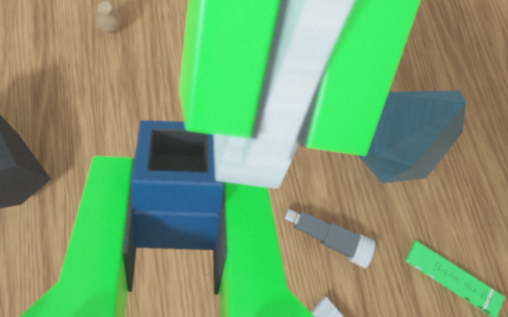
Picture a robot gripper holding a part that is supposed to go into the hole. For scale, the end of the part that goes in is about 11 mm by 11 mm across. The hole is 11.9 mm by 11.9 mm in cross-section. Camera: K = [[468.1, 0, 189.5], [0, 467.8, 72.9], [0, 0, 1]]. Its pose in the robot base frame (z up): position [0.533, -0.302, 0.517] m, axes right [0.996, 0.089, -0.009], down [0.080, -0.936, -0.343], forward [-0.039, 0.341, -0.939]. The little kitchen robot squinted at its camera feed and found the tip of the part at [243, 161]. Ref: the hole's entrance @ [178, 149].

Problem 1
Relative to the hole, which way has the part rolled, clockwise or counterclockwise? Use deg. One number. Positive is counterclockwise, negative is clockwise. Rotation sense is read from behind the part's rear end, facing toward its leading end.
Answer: 0

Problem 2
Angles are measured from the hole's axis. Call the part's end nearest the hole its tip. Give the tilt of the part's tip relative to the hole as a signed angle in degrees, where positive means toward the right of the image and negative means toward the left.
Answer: -8°

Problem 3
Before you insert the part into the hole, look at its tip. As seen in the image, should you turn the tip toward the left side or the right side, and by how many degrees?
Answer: The right side, 8 degrees

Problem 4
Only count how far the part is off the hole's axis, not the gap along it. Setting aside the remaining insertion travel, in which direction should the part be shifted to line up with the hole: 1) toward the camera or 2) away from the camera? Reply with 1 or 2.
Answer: 2

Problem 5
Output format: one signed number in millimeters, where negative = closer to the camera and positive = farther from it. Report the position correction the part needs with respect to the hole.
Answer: 12.1

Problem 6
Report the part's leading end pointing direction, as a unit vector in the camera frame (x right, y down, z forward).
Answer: [-0.19, 0.79, 0.59]

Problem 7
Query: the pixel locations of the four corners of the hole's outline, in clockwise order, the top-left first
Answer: [152, 129], [205, 131], [207, 171], [148, 169]

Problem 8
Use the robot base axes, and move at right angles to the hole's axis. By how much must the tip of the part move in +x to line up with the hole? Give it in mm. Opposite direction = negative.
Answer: -12.7

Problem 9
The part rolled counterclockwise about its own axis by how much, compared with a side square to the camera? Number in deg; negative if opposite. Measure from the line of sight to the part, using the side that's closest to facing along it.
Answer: 20

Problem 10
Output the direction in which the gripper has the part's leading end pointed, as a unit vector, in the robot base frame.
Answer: [-0.14, -0.55, -0.82]

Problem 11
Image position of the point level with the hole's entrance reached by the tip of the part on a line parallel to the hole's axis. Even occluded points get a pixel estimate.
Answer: [237, 201]

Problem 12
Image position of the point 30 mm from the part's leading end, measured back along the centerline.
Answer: [297, 17]

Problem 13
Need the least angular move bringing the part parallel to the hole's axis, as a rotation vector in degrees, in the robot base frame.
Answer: [1, -7, 5]

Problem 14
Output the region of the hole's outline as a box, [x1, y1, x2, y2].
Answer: [148, 129, 207, 171]
